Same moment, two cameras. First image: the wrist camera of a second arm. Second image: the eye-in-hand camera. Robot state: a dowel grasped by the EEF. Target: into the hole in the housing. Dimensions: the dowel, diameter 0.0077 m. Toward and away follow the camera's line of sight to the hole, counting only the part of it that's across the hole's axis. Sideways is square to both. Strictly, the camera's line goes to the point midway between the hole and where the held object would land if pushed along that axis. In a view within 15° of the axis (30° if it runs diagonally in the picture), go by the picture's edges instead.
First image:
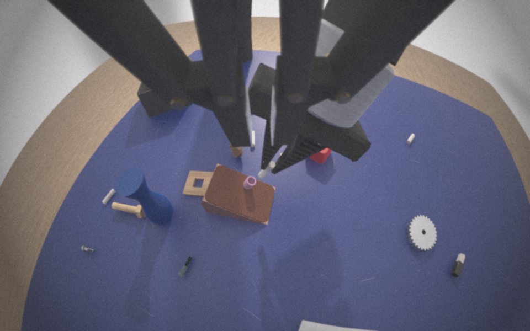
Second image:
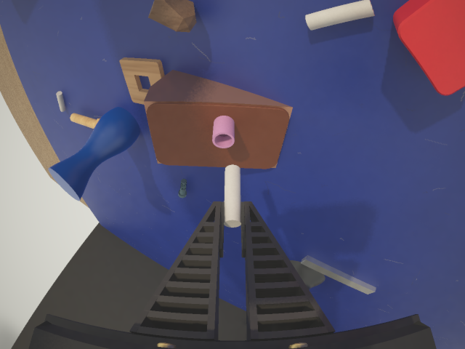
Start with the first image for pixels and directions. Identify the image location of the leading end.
(261, 175)
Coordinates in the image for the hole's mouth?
(251, 180)
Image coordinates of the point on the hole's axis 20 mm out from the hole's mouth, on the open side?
(257, 173)
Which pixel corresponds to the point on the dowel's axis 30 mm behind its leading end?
(271, 164)
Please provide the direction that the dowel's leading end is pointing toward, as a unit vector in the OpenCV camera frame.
[-0.41, 0.44, 0.80]
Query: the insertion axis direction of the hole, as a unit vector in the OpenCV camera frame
[-0.41, 0.46, 0.79]
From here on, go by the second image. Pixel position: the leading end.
(232, 169)
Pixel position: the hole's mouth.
(223, 140)
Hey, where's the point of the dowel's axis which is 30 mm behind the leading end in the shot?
(232, 223)
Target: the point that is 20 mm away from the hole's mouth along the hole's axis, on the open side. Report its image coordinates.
(222, 168)
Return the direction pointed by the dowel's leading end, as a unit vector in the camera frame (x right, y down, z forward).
[0.00, -0.81, 0.59]
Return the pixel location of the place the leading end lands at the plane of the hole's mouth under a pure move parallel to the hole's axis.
(232, 141)
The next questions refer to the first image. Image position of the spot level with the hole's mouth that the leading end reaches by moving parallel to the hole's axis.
(255, 182)
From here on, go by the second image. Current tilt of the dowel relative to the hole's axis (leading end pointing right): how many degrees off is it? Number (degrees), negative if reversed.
0.0
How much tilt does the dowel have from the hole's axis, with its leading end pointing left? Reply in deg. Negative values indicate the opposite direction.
0.0
